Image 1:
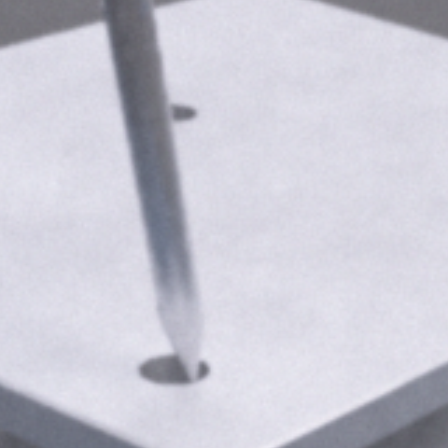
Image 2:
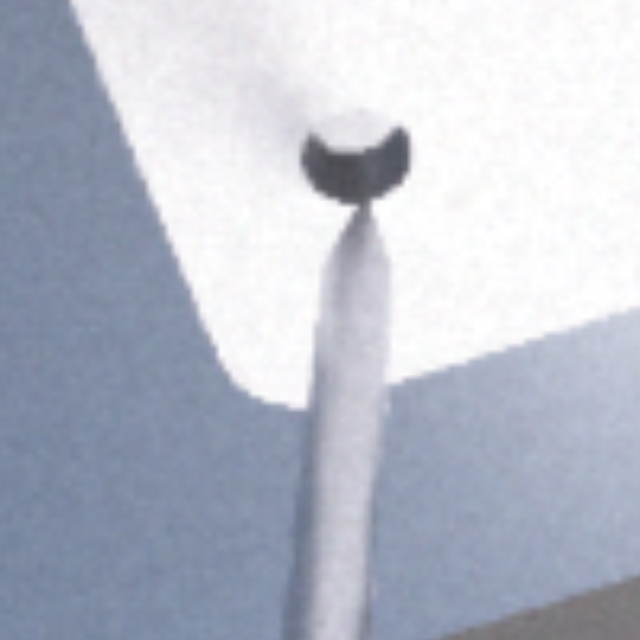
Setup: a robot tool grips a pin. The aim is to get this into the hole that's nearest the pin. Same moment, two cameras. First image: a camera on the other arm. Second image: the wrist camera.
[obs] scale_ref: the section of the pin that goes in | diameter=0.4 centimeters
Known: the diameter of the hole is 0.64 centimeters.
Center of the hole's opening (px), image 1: [174, 369]
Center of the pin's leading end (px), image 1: [193, 379]
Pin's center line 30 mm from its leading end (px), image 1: [137, 62]
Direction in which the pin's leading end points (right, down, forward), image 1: [0.04, 0.82, 0.57]
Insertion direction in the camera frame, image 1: [-0.08, 0.87, 0.49]
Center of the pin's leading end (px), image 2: [364, 201]
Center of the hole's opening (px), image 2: [357, 157]
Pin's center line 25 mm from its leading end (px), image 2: [334, 537]
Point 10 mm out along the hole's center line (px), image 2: [374, 275]
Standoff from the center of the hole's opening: 0 mm
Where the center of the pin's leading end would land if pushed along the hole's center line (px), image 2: [363, 199]
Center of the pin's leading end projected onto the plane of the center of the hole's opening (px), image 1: [193, 381]
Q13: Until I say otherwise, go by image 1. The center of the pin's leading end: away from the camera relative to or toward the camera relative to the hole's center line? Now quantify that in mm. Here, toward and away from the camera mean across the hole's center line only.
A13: Toward, 2 mm
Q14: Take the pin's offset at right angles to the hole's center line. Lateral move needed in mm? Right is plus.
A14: -2 mm
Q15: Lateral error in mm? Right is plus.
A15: 2 mm
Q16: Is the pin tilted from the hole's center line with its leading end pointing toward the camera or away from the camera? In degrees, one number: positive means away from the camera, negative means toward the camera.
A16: 4
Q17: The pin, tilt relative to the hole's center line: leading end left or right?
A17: Right
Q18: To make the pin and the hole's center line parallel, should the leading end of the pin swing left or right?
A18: Left
